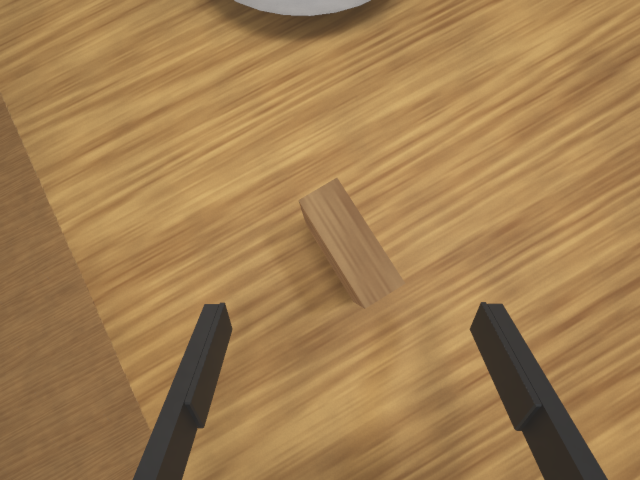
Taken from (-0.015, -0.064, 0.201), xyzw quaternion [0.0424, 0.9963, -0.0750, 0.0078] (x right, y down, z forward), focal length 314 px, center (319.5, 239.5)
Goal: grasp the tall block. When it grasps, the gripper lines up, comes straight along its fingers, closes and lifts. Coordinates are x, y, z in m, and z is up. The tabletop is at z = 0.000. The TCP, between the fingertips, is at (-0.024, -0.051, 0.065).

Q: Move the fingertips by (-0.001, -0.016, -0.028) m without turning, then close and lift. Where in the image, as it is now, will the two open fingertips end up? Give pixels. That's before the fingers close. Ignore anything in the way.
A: (246, 279) and (445, 279)

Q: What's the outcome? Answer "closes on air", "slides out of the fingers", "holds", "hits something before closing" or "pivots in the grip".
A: holds

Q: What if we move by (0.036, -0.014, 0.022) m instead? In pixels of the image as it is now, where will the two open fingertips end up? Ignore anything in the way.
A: (109, 291) and (394, 290)

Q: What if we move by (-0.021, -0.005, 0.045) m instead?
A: (253, 307) and (622, 307)
